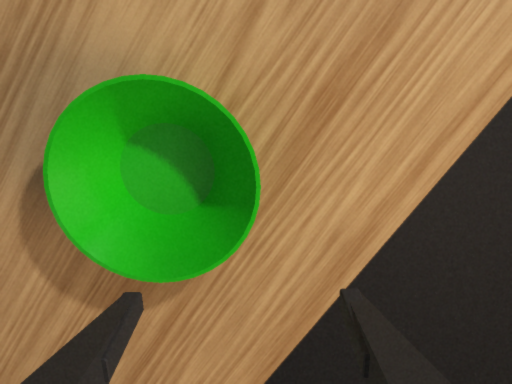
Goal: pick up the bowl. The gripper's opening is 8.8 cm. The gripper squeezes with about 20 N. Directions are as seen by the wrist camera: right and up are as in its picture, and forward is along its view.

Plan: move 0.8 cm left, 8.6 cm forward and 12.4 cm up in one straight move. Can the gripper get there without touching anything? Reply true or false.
true
